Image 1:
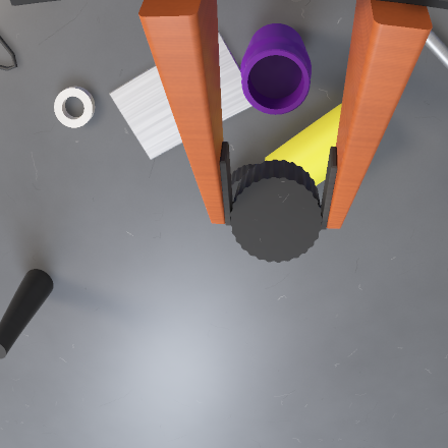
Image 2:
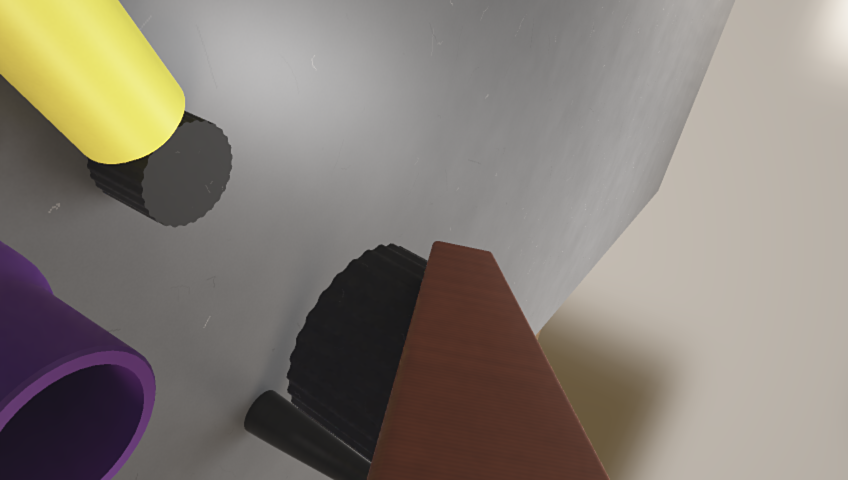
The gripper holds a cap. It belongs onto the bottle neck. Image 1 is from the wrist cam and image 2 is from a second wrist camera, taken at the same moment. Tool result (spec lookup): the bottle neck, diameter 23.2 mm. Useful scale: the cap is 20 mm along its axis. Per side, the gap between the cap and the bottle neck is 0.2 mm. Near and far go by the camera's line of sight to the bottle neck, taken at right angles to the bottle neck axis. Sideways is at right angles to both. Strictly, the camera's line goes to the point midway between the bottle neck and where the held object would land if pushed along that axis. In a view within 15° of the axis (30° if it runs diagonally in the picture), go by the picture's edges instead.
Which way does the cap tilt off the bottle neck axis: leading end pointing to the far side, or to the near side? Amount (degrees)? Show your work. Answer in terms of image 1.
If it were straight, the cap would be seen about 23° from end-on
It's seen about 20° from end-on
Its tail end leans 23 - 20 = 3° to the near side, so its leading end points to the far side
So: 3° to the far side
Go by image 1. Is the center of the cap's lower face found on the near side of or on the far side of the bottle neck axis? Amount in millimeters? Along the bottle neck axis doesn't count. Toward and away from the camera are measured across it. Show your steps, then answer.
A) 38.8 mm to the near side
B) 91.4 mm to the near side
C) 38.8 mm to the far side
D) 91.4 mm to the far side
Image 1: leading end at (277, 199), bottle neck at (275, 82)
Image 2: leading end at (355, 328), bottle neck at (70, 441)
Let g be the gap along the axis, d the offset away from image 1's camera, and s the offset to the right in image 1
s ≈ 0.7 mm
In image 1 it looks 40.0 mm out along the axis: 0.19 g + 0.98 d - 0.01 s = 40.0
In image 2 it looks 18.5 mm out along the axis: 0.79 g + 0.27 d - 0.55 s = 18.5
Solving: g = 10.7 mm, d = 38.8 mm
So: C
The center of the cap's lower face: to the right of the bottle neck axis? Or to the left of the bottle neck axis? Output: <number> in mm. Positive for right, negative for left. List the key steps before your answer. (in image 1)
Leading end at (277, 199), bottle neck at (275, 82)
Gap along the axis ≈ 10.7 mm
Pushed straight on, it lands at (277, 187)
Its miss has a component of 2.0 px right
Scale that way ≈ 2.89 px/mm
Offset = 2.0 / 2.89 = 0.7 mm
So: 0.7
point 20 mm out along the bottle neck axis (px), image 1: (275, 94)
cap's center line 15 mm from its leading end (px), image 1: (276, 215)
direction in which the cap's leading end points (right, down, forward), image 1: [0.00, -0.50, 0.87]
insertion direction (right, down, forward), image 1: [-0.02, -0.55, 0.83]
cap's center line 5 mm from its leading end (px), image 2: (380, 344)
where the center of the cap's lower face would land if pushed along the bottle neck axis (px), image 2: (301, 298)
